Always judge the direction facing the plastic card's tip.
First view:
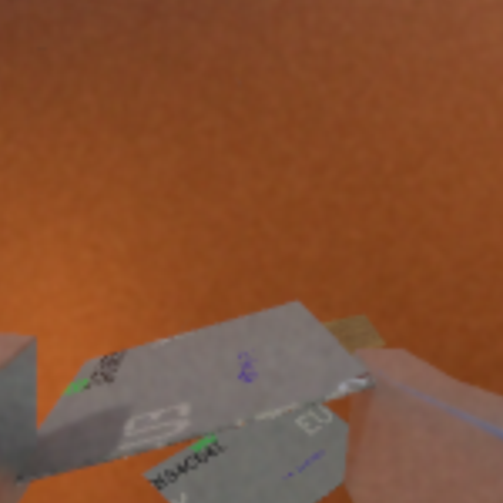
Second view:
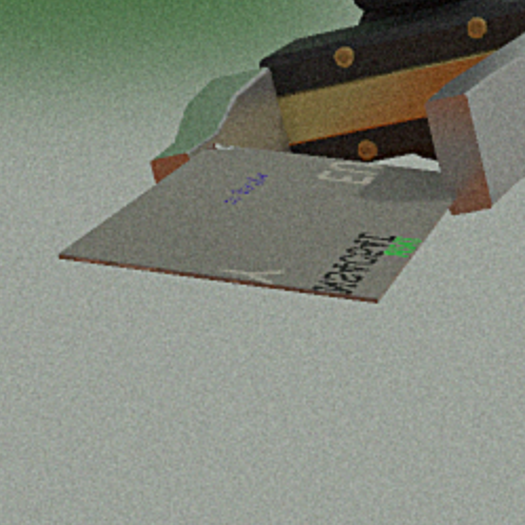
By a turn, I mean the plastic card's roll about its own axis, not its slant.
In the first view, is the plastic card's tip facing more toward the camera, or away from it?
Away
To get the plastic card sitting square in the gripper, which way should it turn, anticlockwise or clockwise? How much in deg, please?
Anticlockwise, 18°
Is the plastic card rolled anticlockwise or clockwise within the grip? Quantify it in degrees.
Clockwise, 18°
